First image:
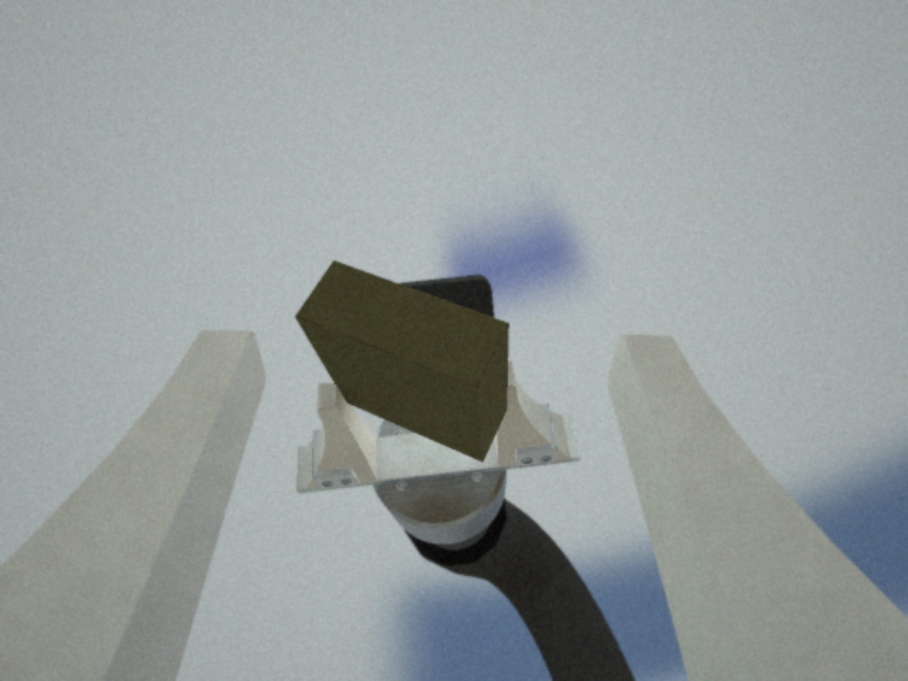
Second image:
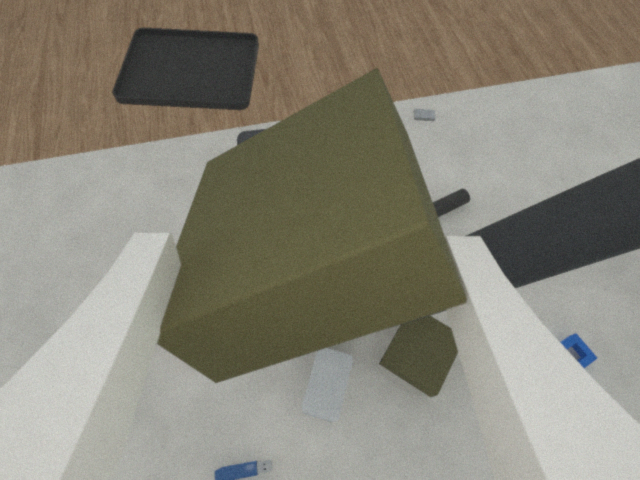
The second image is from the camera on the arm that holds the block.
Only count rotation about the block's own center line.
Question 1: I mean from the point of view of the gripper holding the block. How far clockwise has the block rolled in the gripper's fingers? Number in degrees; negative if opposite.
-31
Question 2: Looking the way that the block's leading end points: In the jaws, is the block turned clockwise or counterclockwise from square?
counterclockwise
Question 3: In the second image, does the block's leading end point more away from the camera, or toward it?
away
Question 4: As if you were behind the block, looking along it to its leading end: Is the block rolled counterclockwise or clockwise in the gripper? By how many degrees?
31° counterclockwise
